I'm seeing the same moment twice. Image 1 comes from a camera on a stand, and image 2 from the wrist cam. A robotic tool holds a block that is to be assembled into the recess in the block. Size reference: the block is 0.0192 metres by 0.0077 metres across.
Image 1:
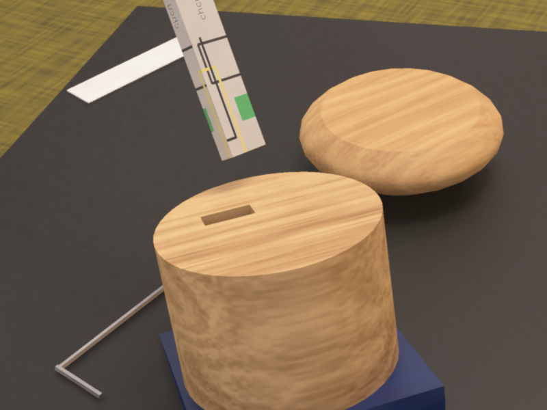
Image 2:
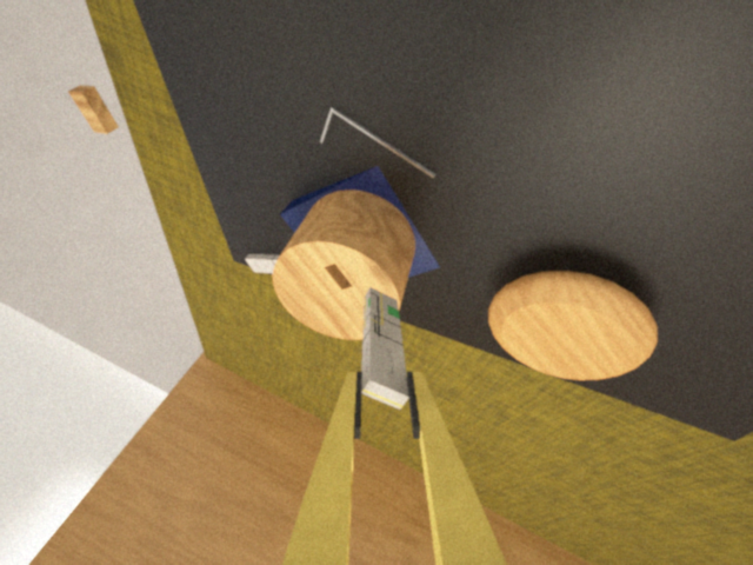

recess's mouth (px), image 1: (227, 215)
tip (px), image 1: (243, 152)
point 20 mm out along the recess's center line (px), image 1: (219, 169)
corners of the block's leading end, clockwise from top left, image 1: (222, 160), (254, 147), (265, 144), (233, 157)
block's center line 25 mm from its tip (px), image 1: (223, 96)
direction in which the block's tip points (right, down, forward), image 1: [0.34, 0.94, 0.09]
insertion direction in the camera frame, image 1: [0.15, 0.90, 0.41]
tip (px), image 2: (380, 298)
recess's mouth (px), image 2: (338, 277)
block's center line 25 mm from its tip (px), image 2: (381, 319)
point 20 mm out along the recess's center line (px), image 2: (328, 297)
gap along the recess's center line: 13.9 mm
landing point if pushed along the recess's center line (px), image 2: (385, 283)
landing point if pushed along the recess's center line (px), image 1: (249, 182)
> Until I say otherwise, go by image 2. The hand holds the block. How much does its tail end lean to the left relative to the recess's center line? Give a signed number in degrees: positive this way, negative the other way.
-8
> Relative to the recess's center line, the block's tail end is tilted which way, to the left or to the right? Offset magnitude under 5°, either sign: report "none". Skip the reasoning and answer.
right
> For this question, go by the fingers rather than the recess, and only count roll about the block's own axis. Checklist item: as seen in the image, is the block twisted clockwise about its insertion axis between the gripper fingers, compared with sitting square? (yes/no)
Yes
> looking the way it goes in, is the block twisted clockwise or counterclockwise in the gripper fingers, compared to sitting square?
clockwise
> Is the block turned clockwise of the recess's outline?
No.
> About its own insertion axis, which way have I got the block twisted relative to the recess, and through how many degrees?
Counterclockwise, through 31 degrees.
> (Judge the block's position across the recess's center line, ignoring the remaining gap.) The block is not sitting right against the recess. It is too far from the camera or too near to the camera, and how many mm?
Too near to the camera, by 10.3 mm.
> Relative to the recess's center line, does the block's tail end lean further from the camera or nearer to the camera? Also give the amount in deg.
nearer, 20°
